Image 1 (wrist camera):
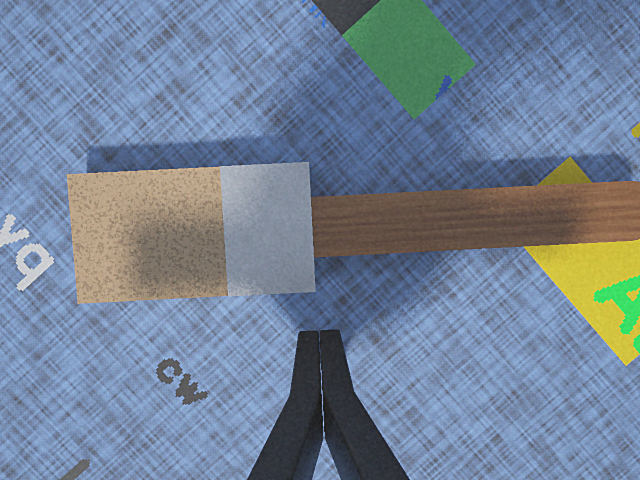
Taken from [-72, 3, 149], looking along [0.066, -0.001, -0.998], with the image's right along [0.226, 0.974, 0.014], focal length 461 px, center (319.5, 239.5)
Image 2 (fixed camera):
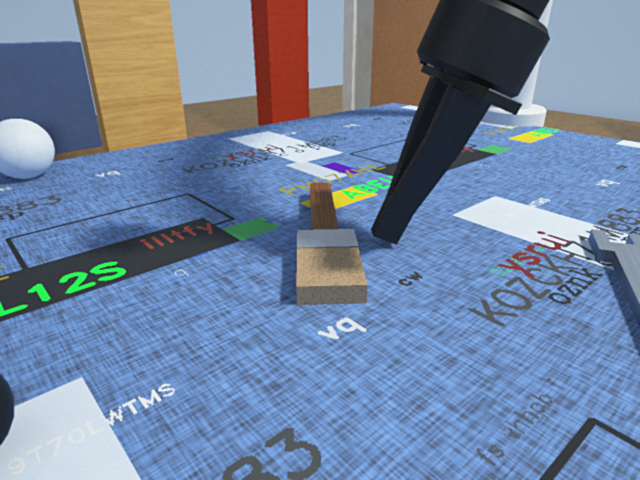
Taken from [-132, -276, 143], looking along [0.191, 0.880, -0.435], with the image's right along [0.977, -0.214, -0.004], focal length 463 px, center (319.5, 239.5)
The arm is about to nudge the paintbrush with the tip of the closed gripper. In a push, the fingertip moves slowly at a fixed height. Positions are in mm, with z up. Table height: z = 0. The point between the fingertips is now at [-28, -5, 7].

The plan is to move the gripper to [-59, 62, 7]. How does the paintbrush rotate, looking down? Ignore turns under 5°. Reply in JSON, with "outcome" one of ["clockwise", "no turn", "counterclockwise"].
{"outcome": "counterclockwise"}
